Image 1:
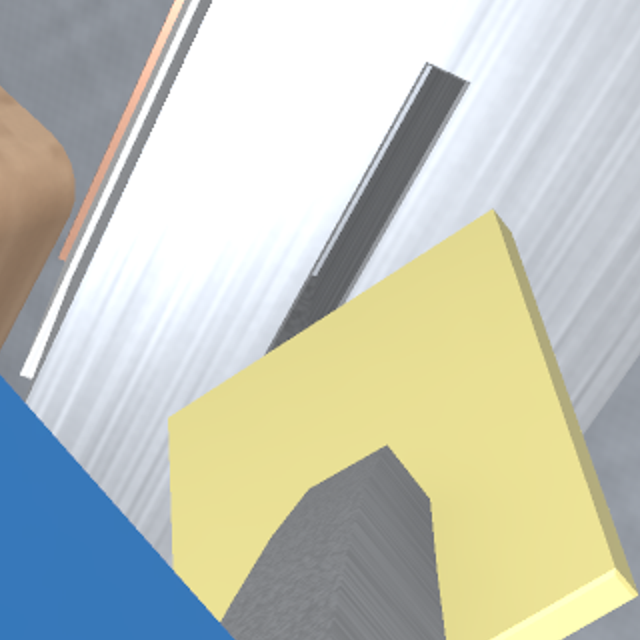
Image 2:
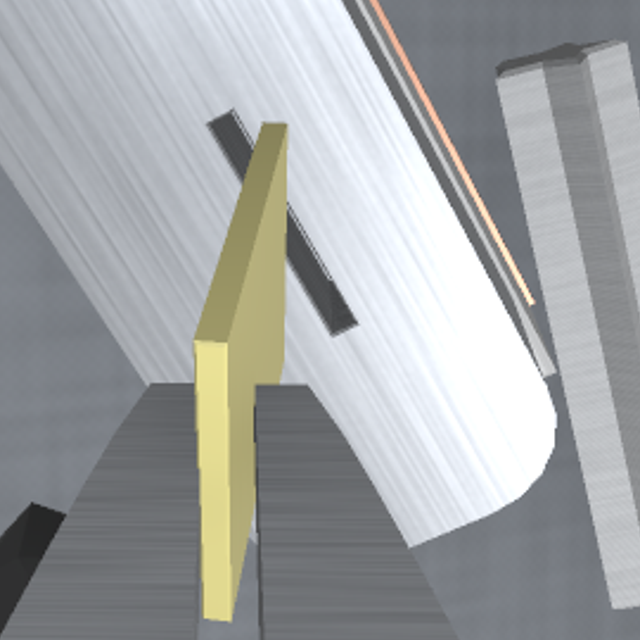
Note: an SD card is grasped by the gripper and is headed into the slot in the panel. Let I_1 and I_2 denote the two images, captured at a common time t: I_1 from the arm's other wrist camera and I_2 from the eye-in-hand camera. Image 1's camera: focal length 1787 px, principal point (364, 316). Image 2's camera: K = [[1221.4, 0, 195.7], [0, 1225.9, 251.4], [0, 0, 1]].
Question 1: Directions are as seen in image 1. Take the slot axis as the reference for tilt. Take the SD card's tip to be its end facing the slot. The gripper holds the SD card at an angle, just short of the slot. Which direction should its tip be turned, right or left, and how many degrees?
Right, 10 degrees

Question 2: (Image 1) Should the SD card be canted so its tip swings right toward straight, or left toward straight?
Right

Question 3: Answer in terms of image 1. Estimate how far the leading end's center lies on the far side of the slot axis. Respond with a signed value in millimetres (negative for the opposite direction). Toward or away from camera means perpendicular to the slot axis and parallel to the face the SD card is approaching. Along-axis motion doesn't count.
+2

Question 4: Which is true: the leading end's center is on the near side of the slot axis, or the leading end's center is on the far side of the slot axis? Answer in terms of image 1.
Far side

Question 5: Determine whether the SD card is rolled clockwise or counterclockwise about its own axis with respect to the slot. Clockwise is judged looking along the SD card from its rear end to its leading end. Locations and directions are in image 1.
Clockwise

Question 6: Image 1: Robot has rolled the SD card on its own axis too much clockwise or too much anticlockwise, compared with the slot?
clockwise
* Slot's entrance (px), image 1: (359, 229)
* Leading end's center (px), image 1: (335, 325)
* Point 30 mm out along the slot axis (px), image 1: (318, 531)
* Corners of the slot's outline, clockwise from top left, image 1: (428, 66), (465, 84), (299, 375), (265, 361)
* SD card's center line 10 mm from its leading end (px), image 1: (353, 424)
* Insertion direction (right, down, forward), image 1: [0.07, -0.54, 0.84]
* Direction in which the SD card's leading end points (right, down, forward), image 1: [-0.11, -0.55, 0.83]
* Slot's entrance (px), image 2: (284, 227)
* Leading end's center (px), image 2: (274, 246)
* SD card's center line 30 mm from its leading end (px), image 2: (218, 473)
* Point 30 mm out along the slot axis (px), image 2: (281, 381)
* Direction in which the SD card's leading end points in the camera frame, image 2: [0.18, -0.51, 0.84]
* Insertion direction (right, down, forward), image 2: [0.07, -0.39, 0.92]
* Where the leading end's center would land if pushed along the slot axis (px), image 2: (275, 210)
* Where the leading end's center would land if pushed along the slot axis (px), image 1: (346, 251)

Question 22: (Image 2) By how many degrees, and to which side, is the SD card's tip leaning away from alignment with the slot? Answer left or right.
6 degrees, right

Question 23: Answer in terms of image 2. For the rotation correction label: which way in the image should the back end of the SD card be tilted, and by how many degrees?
Right, 6°

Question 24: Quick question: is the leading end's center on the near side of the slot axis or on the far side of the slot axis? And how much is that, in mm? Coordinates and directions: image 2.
Near side, 2 mm
